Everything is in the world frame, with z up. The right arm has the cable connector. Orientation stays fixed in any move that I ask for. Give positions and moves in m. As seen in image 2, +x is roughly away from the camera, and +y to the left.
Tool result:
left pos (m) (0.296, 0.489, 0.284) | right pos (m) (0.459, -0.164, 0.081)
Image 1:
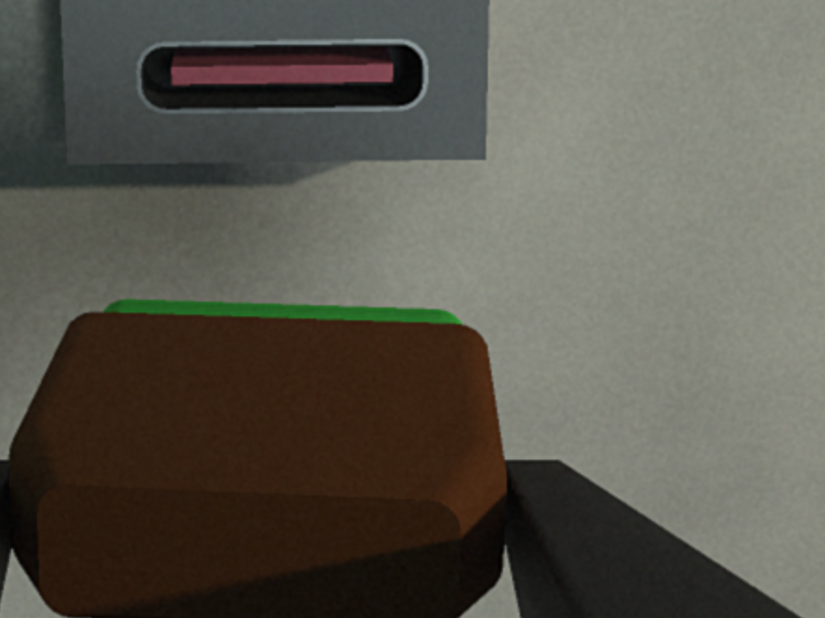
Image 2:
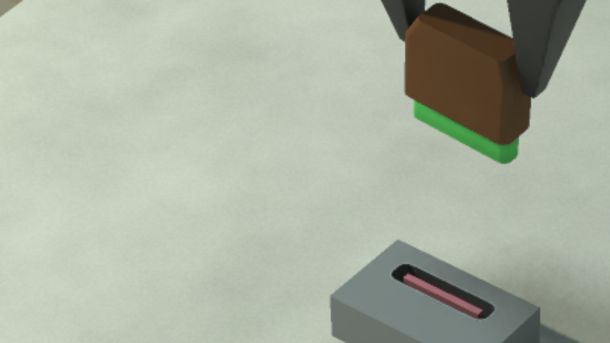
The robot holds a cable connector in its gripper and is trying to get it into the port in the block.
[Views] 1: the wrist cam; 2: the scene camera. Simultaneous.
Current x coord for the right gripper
0.459 m
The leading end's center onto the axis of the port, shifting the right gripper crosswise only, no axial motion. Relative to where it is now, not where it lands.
(-0.006, 0.007, 0.000)
